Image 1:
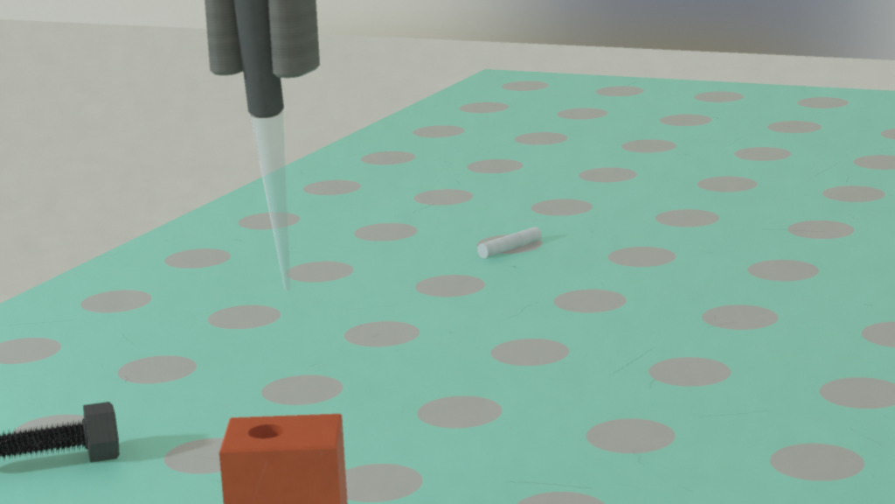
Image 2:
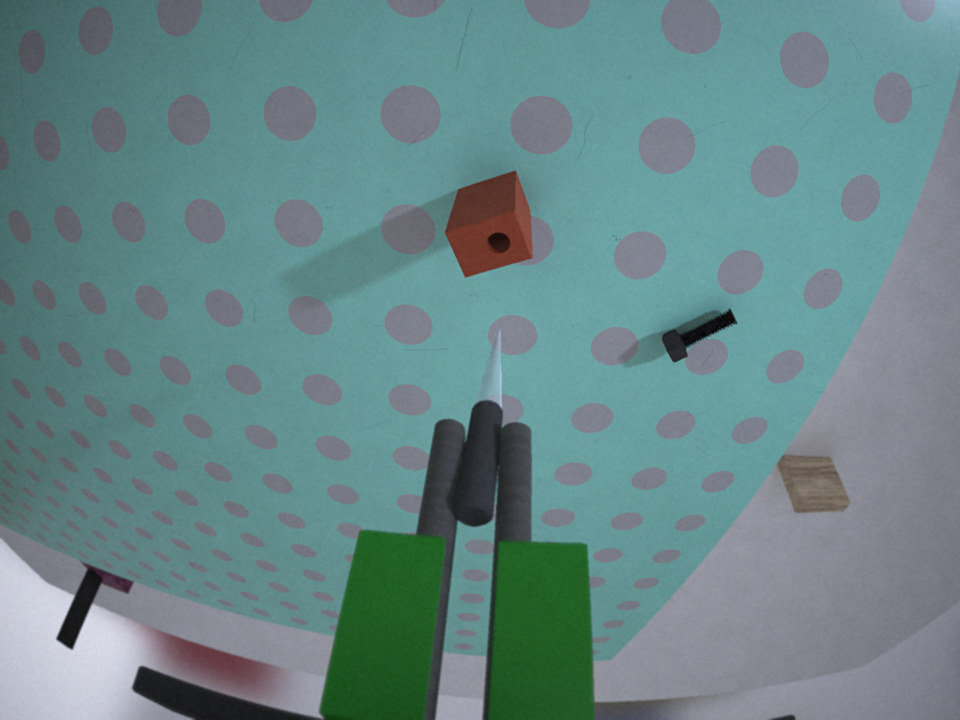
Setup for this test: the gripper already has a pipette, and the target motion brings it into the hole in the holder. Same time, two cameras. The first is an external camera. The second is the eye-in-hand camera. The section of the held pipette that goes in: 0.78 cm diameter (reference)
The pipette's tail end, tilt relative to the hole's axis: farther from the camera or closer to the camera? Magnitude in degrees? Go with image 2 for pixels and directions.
closer, 8°

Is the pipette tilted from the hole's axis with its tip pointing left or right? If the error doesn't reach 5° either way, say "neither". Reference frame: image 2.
neither

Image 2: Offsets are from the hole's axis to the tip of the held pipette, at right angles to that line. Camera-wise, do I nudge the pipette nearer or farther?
nearer

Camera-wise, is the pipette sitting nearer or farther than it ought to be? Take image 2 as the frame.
farther
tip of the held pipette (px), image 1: (287, 289)
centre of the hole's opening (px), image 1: (266, 431)
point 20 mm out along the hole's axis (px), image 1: (260, 354)
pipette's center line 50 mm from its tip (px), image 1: (265, 102)
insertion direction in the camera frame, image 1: [0.04, 0.95, 0.29]
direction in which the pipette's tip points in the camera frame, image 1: [0.07, 0.90, 0.43]
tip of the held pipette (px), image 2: (498, 331)
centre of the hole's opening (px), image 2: (498, 243)
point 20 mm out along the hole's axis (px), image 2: (496, 268)
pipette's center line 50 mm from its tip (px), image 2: (486, 416)
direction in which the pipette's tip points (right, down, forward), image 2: [0.09, -0.51, 0.86]
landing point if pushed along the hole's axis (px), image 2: (501, 287)
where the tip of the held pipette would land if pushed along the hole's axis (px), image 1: (295, 401)

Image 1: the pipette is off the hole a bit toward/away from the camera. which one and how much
away, 18.2 mm

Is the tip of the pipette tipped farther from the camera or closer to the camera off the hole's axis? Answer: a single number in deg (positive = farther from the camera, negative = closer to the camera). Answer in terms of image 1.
8

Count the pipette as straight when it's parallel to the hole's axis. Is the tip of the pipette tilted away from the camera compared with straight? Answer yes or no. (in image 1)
yes
